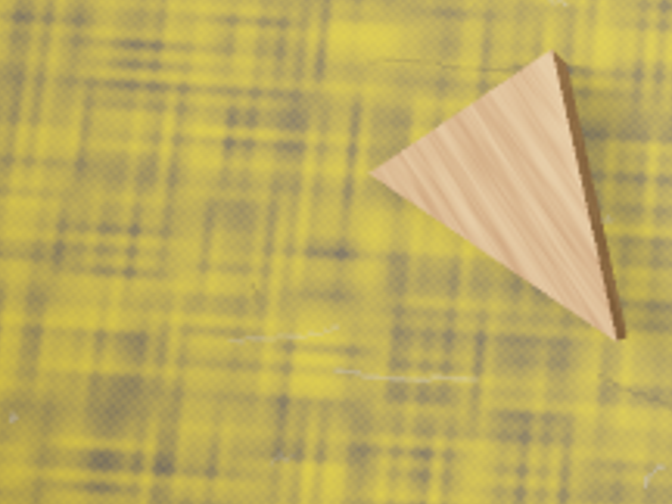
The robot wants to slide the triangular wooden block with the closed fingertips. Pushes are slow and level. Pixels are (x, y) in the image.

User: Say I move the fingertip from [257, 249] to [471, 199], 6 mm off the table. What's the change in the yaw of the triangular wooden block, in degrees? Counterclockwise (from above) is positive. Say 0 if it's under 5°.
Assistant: -16
